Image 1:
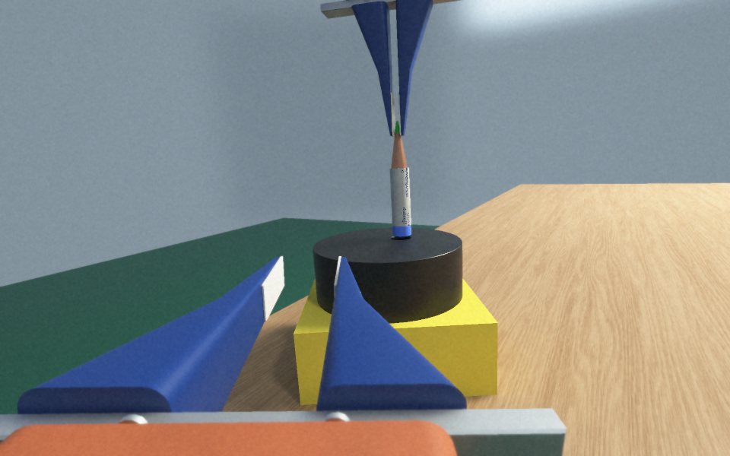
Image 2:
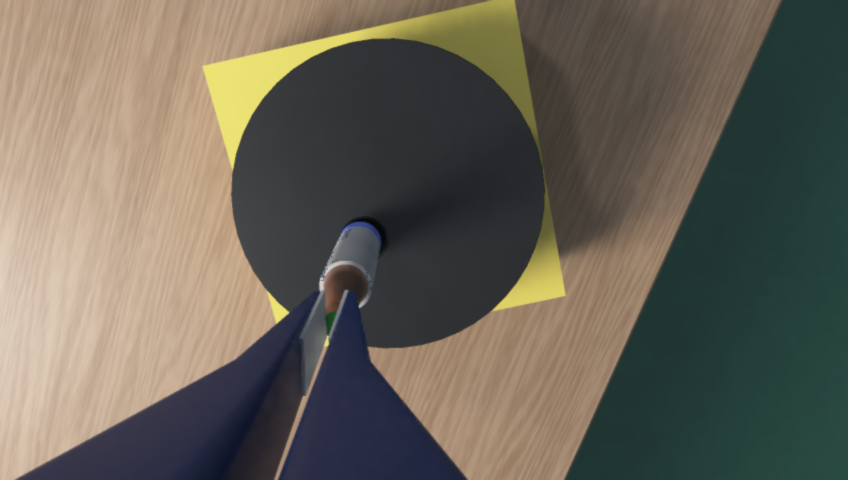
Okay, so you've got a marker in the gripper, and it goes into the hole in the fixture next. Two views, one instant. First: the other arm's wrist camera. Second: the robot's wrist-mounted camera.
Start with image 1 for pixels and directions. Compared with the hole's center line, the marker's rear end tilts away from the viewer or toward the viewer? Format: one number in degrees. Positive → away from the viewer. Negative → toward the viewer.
0.7
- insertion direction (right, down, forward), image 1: [0.06, 0.98, 0.19]
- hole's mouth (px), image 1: (400, 237)
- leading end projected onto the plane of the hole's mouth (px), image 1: (402, 237)
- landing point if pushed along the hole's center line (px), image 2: (360, 240)
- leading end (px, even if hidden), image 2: (360, 241)
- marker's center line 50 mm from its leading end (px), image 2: (348, 278)
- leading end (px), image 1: (402, 235)
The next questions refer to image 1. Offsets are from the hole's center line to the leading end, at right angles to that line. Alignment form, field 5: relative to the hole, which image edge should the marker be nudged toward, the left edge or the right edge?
Left edge
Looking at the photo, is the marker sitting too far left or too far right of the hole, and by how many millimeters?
Too far right, 2 mm
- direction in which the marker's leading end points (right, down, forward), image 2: [-0.02, -0.24, 0.97]
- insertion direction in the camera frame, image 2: [-0.02, -0.23, 0.97]
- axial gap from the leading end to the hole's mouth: 2 mm
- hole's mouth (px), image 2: (364, 239)
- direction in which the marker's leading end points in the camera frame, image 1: [0.06, 0.98, 0.18]
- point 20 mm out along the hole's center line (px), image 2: (360, 251)
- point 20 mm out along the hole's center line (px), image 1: (399, 215)
